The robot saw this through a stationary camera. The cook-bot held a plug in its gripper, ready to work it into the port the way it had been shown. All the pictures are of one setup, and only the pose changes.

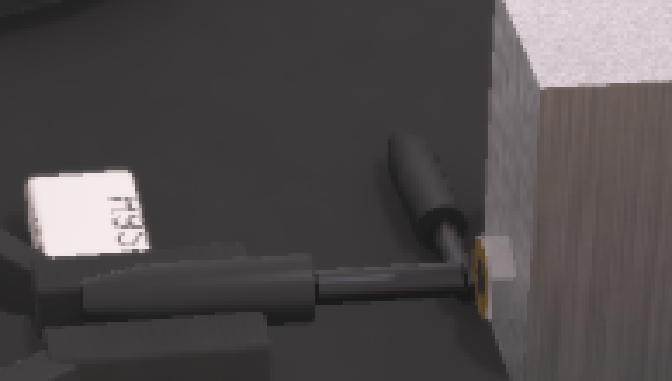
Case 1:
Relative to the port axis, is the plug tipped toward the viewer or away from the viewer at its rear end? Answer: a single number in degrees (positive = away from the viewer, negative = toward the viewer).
0
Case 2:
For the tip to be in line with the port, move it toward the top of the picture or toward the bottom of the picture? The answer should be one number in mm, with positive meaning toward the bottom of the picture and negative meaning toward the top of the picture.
0.0
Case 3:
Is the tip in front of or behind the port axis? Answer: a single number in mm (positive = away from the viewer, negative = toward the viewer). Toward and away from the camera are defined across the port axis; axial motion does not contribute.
0.0
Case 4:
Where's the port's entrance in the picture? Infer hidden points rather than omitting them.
(480, 277)

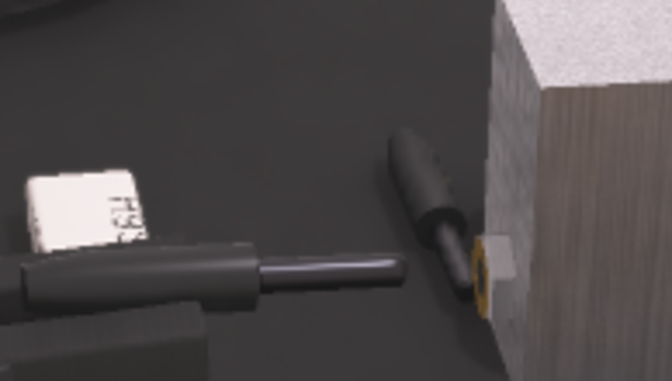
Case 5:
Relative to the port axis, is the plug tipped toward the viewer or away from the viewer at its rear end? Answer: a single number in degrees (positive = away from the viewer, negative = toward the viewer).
-6
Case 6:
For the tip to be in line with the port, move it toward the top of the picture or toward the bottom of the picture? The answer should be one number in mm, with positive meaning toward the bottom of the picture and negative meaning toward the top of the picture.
1.5
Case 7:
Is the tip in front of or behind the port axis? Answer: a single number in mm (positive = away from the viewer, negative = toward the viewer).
1.2
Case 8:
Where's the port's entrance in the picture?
(480, 277)

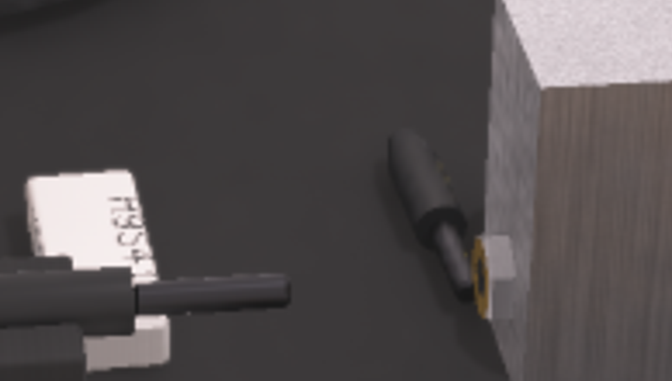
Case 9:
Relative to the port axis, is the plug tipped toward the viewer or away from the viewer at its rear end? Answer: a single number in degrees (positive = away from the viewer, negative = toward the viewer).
0
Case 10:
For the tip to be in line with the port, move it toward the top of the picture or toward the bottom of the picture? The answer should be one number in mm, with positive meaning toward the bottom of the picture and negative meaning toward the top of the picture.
0.0
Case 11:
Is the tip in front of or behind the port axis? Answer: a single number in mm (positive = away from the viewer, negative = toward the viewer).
0.0
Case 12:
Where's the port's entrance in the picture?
(480, 277)

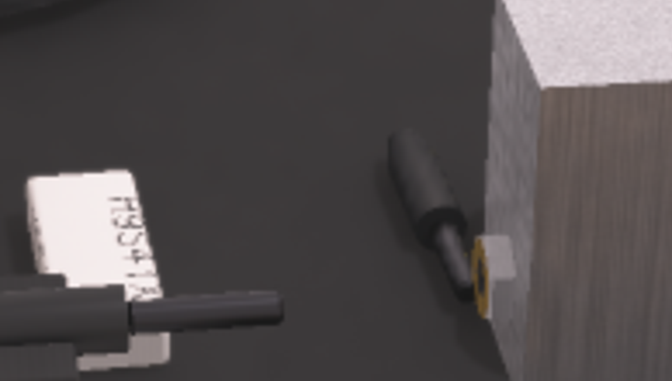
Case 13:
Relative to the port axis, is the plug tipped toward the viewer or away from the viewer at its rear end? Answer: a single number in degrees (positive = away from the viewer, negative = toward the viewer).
0
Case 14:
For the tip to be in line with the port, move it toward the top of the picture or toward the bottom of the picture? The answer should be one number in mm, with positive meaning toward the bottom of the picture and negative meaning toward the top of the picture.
-1.9
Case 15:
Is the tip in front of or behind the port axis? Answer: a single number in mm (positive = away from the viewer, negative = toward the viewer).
1.7
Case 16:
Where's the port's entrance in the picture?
(480, 277)

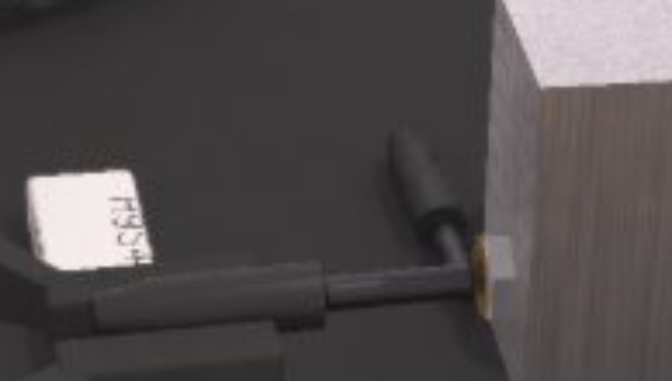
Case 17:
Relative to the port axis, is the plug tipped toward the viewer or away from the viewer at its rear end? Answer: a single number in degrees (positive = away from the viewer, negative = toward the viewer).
0
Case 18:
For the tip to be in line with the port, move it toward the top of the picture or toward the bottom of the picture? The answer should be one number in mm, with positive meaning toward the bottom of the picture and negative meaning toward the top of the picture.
-0.2
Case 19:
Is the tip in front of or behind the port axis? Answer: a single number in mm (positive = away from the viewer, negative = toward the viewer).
2.4
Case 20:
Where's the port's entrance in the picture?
(480, 277)

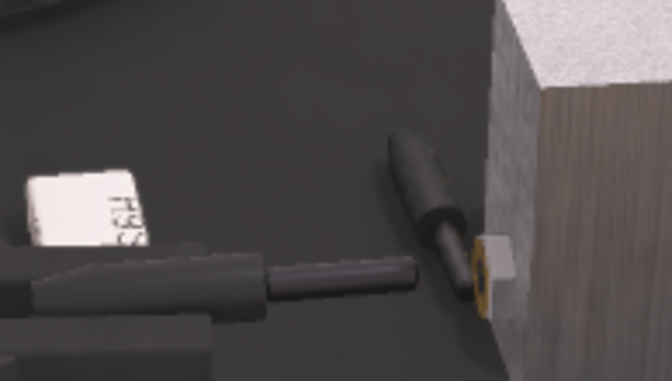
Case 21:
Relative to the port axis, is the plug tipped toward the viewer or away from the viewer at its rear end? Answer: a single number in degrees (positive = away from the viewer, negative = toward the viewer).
1
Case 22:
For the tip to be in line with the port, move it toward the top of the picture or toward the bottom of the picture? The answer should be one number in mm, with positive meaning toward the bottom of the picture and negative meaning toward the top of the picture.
0.9
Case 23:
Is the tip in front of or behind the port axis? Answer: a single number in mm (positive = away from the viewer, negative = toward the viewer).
-0.8
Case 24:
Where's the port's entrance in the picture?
(480, 277)

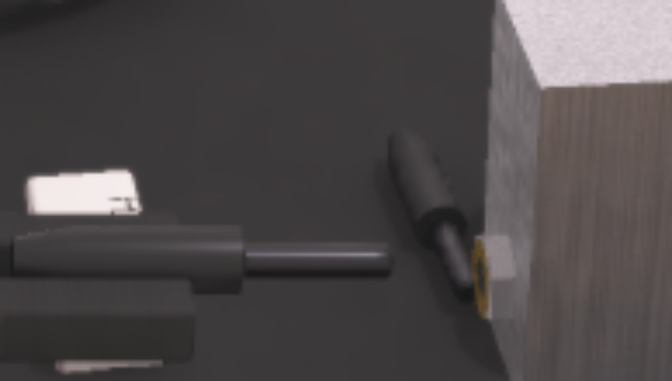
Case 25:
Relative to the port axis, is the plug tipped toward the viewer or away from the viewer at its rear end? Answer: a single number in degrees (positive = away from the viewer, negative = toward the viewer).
-3
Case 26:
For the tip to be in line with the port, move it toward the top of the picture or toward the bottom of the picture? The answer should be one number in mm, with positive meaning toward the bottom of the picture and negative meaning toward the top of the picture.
2.5
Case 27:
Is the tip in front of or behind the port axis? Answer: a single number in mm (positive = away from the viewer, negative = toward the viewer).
5.3
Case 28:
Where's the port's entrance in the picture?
(480, 277)

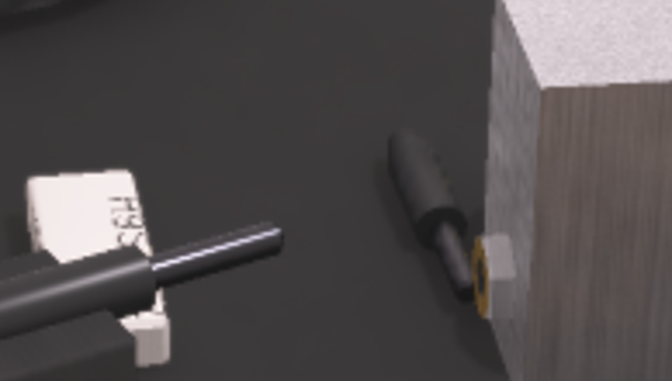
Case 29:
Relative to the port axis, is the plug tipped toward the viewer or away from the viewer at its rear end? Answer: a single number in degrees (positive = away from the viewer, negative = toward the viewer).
-20
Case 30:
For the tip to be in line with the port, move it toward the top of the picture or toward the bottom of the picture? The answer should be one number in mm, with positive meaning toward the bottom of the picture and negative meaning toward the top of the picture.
6.2
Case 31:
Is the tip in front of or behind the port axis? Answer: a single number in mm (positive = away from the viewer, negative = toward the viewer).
2.2
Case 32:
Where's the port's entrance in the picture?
(480, 277)
